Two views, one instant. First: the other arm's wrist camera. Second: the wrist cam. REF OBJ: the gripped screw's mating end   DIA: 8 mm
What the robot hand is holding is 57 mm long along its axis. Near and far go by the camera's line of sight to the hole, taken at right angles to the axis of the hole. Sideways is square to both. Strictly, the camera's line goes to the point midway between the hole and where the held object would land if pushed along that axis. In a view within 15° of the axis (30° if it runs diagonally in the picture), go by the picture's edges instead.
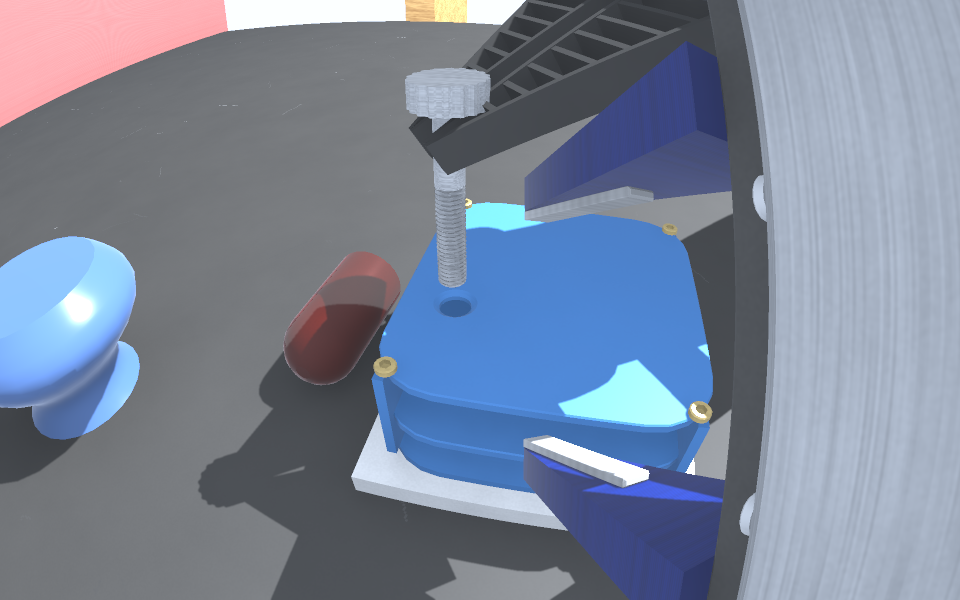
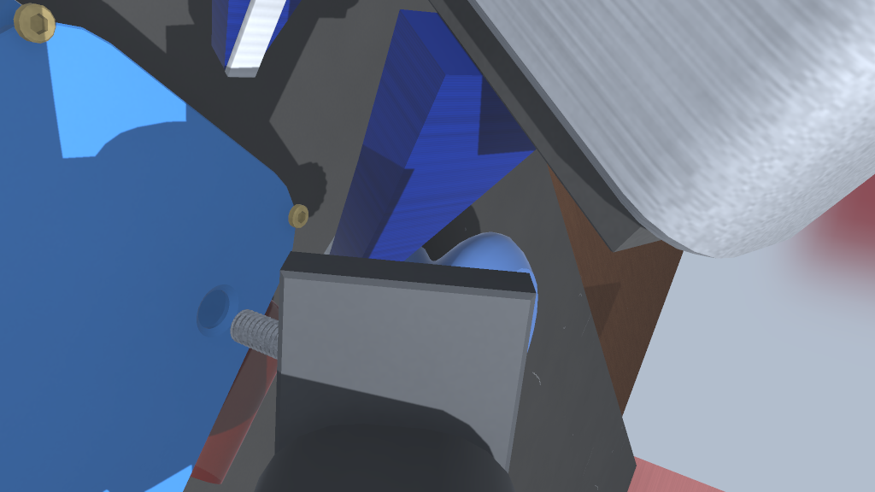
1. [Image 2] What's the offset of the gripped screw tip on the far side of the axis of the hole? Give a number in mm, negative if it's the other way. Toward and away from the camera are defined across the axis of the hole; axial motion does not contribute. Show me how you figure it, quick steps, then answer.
Image 2: tip at (242, 325), hole at (218, 310)
Image 1: tip at (452, 279), hole at (455, 302)
Let g be the gap along the axis, d the offset away from image 2's camera, and s the offset downward in image 2
s ≈ 0.9 mm
In image 2 it looks 6.1 mm out along the axis: 0.75 g + 0.66 d = 6.1
In image 1 it looks -0.6 mm across the axis (right is positive): -0.97 d + 0.24 s = -0.6
Solving: g = 7.4 mm, d = 0.8 mm
Answer: 0.8

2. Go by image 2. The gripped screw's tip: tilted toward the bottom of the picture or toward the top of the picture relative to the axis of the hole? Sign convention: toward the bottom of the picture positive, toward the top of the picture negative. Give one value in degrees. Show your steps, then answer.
Tip at (242, 325)
10 mm back along its center line: (275, 338)
If it were straight, that would be at (275, 338)
The difference has a component of 0.0 px toward the top of the picture
At about 4.66 px/mm, that's 0.0 / 4.66 = 0.0 mm
Its back end leans asin(0.0 / 10) = 0° that way
Answer: 0

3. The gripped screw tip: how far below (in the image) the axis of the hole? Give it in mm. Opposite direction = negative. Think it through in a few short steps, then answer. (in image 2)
Tip at (242, 325), hole at (218, 310)
Gap along the axis ≈ 7.4 mm
Pushed straight in, it lands at (218, 315)
Its miss has a component of 4.2 px toward the bottom of the picture
Scale that way ≈ 4.44 px/mm
Offset = 4.2 / 4.44 = 0.9 mm
Answer: 0.9
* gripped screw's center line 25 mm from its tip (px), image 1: (450, 199)
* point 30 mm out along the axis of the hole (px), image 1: (452, 210)
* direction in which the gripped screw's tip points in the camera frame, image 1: [-0.01, 0.78, 0.62]
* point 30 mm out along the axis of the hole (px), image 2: (320, 352)
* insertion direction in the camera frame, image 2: [-0.85, -0.25, 0.46]
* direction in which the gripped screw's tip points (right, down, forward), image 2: [-0.85, -0.25, 0.46]
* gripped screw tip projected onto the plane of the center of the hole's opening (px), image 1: (453, 300)
